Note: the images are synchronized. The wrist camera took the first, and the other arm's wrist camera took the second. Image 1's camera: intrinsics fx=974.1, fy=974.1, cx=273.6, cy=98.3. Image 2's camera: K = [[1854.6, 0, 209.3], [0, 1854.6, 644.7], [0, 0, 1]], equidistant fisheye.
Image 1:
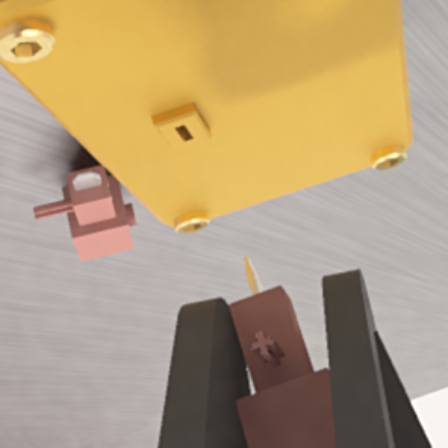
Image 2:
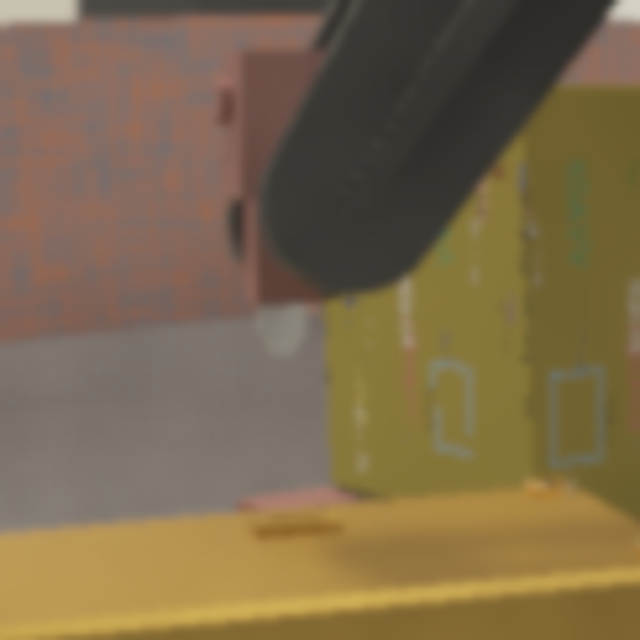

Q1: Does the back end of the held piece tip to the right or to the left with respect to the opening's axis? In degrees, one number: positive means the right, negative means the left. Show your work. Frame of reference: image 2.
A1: Tip at (282, 354)
30 mm back along its center line: (283, 96)
If it were straight, that would be at (269, 96)
The difference has a component of 14.2 px to the right
At about 8.75 px/mm, that's 14.2 / 8.75 = 1.6 mm
Its back end leans asin(1.6 / 30) = 3° that way, so its tip points to the left
=> 3

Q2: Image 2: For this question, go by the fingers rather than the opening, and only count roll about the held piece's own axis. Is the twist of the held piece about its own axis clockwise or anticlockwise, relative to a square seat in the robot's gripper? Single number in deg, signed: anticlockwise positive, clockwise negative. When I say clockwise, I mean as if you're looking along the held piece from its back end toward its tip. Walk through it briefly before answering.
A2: Across its tip, its midline runs from (271, 354) to (293, 353)
Square in the fingers, that would run from (271, 354) to (293, 353)
So it's rolled about 0°
=> 0

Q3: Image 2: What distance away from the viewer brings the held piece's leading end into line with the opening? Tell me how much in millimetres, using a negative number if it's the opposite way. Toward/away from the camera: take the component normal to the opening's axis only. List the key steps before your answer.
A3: Image 2: tip at (282, 354), opening at (295, 516)
Image 1: tip at (247, 259), opening at (184, 133)
Let g be the gap along the axis, d the offset away from image 2's camera, and s the offset to the right in image 2
s ≈ -0.7 mm
In image 2 it looks 19.0 mm out along the axis: 0.98 g + 0.2 d = 19.0
In image 1 it looks 3.8 mm across the axis (right is positive): -1.0 d + 0.06 s = 3.8
Solving: g = 20.2 mm, d = -3.8 mm
=> 3.8

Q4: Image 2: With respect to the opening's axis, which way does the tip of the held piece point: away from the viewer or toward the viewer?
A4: away
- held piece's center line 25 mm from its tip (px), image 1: (304, 441)
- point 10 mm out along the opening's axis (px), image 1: (201, 196)
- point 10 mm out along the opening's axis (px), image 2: (291, 434)
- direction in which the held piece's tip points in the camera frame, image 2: [0.00, 0.95, 0.30]
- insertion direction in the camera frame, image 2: [0.05, 0.96, 0.27]
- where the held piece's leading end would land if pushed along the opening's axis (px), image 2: (290, 522)
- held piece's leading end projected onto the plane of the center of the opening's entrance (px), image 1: (210, 128)
